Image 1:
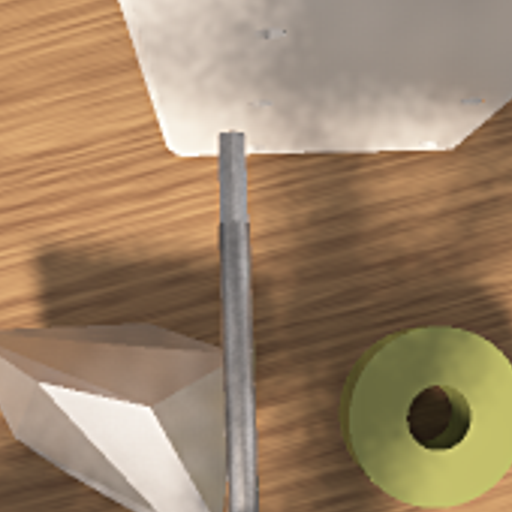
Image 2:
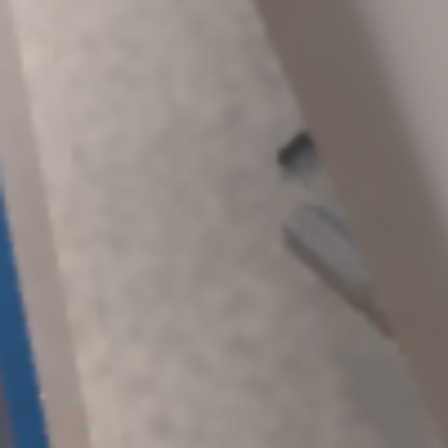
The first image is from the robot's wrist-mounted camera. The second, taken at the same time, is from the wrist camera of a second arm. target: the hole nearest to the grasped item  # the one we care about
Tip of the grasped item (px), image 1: (231, 134)
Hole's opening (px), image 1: (270, 33)
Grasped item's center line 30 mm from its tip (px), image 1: (240, 407)
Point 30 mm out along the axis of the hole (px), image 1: (280, 295)
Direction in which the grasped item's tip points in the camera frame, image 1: [-0.03, -1.00, 0.07]
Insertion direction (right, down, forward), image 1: [-0.03, -1.00, 0.07]
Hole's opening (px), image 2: (304, 159)
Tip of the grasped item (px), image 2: (305, 226)
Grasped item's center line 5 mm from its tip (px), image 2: (337, 255)
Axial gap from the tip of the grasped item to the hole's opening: 12.1 mm
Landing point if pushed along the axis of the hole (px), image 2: (231, 162)
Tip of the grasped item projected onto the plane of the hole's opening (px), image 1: (228, 30)

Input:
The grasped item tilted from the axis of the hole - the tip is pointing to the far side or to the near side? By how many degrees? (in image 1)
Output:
0 degrees

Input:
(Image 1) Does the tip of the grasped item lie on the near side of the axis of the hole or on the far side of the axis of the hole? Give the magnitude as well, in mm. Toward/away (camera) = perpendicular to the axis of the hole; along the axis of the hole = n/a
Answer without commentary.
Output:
Near side, 1.4 mm

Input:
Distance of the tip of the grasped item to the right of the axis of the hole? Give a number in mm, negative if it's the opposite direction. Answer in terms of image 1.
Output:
-4.8

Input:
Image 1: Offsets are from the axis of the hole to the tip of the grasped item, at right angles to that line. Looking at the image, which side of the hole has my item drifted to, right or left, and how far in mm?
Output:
Left, 4.8 mm
